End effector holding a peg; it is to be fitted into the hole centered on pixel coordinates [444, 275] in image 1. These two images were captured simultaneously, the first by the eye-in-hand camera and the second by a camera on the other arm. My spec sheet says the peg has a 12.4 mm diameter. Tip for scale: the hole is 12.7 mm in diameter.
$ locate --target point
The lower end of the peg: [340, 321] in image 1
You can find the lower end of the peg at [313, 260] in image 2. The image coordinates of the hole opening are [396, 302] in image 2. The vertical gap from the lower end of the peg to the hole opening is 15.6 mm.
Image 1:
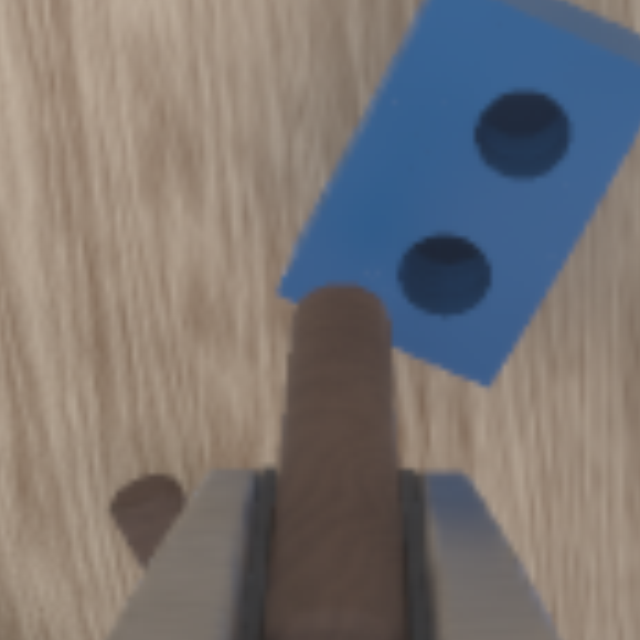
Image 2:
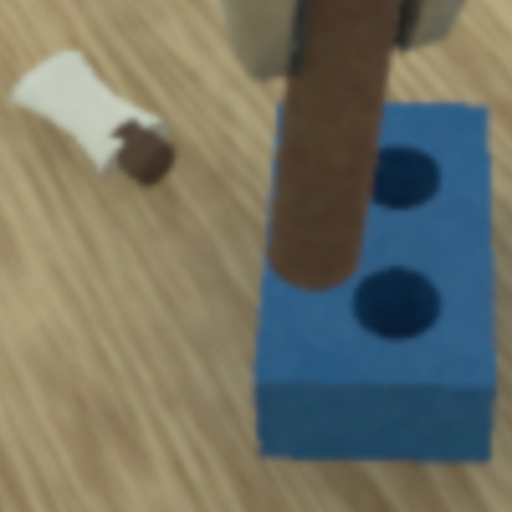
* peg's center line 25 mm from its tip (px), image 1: [339, 422]
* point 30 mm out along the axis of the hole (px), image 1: [432, 380]
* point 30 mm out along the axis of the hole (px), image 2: [398, 161]
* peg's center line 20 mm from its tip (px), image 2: [326, 157]
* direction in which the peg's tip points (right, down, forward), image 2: [-0.12, 0.75, 0.65]
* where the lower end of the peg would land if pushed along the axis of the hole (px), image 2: [315, 331]
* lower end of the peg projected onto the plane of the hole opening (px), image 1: [354, 271]
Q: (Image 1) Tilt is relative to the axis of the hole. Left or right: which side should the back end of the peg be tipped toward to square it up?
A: Left
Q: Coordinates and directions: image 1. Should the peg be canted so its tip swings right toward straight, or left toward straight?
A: Right
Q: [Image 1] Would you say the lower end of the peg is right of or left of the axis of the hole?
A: left
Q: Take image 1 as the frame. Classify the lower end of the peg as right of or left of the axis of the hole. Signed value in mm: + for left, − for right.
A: +12
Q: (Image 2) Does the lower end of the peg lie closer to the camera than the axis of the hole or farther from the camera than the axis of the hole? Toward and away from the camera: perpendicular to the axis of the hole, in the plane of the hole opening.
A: closer
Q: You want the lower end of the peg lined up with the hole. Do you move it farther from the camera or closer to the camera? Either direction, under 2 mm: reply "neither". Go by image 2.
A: farther
